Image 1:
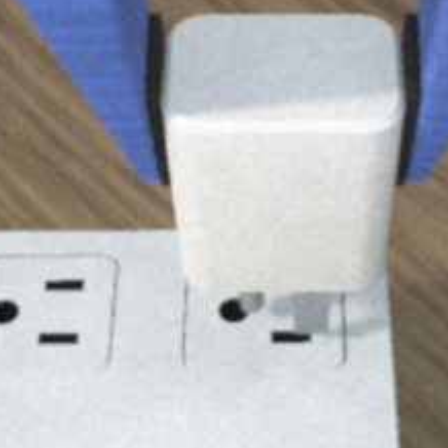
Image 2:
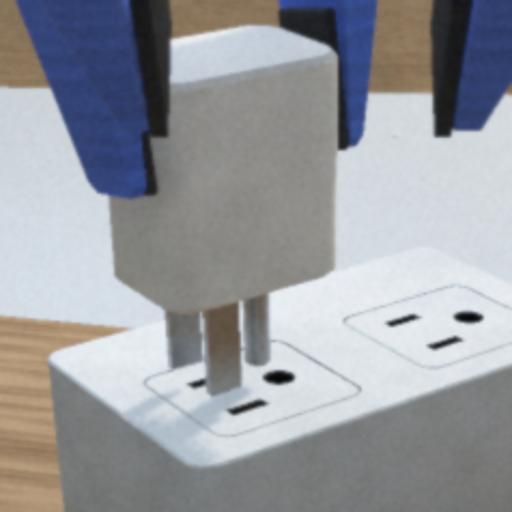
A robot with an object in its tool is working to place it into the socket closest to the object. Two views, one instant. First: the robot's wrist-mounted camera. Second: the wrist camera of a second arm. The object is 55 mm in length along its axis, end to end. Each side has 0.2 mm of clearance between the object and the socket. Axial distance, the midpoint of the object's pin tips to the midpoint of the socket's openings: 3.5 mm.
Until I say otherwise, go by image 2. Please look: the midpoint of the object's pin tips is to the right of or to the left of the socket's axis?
left
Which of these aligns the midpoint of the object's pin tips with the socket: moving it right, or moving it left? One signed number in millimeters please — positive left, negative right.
-3.8
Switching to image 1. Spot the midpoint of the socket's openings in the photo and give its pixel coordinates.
(264, 310)
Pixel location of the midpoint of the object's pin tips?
(283, 304)
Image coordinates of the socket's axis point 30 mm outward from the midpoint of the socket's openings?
(261, 198)
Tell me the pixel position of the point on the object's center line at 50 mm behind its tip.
(283, 91)
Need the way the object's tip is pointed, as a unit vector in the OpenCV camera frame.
[0.00, 0.48, 0.88]
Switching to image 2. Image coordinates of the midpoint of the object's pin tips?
(229, 370)
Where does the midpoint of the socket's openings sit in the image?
(251, 386)
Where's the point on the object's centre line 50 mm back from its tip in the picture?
(218, 82)
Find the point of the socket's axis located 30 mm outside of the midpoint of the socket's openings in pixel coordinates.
(246, 222)
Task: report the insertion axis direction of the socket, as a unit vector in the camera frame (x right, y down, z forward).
[0.01, 0.84, 0.55]
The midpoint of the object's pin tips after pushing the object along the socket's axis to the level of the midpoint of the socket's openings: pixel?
(230, 388)
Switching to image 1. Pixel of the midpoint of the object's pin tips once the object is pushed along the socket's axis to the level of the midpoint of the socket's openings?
(283, 315)
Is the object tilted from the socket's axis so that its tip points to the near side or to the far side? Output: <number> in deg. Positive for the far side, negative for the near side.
0
